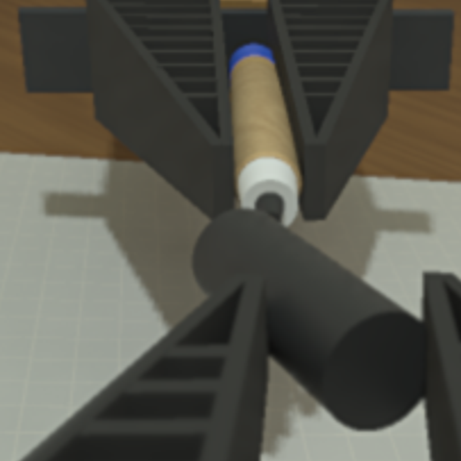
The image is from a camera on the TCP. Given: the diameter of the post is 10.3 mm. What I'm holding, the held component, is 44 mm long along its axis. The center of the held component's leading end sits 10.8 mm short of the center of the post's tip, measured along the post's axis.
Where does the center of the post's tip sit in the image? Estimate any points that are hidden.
[271, 220]
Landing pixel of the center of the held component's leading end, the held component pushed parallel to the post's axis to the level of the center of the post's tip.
[238, 229]
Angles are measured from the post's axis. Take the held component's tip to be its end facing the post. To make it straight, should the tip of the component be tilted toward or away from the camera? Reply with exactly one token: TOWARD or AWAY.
TOWARD
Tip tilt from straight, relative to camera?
3° away from the camera.
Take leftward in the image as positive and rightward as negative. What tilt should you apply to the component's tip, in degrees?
-21°
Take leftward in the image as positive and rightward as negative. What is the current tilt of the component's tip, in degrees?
21°
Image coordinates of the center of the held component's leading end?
[239, 256]
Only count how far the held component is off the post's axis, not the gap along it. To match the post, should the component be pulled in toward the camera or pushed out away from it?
Pulled in
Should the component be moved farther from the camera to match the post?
No
